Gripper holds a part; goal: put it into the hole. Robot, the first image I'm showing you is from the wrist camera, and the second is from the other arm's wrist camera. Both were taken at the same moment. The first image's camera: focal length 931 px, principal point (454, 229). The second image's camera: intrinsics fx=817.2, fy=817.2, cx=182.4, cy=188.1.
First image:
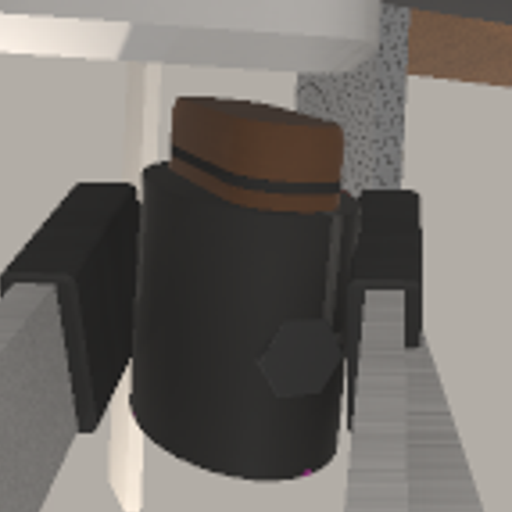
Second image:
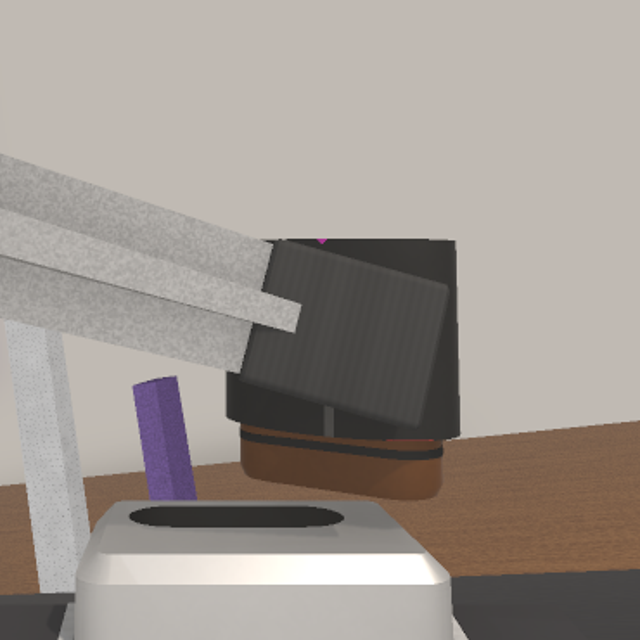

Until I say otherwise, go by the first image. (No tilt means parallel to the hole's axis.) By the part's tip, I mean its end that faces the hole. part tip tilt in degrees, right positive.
3
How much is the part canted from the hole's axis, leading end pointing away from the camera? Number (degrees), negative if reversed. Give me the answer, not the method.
-1
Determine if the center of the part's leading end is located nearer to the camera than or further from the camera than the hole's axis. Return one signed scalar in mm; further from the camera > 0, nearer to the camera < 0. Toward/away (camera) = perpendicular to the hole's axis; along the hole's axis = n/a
13
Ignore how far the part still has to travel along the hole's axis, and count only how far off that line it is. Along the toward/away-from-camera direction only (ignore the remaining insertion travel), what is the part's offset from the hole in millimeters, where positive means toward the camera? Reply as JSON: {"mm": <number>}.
{"mm": -13}
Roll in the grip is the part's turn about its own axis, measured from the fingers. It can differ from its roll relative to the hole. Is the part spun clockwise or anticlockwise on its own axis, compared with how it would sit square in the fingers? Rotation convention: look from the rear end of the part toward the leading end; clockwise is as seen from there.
clockwise
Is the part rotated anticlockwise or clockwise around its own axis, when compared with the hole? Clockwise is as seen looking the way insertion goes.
clockwise
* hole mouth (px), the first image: (233, 65)
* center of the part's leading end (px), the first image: (254, 110)
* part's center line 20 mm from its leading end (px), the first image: (239, 304)
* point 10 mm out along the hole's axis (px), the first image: (230, 182)
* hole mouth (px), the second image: (236, 515)
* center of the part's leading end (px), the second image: (337, 481)
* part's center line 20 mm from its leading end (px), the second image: (335, 330)
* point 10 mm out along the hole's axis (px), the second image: (235, 438)
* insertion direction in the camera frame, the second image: [0.00, 0.99, -0.15]
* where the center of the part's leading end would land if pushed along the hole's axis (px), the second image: (337, 516)
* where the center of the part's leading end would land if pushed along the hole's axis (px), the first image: (256, 64)
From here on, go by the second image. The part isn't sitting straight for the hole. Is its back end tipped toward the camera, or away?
Toward
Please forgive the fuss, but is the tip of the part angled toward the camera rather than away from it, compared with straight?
No
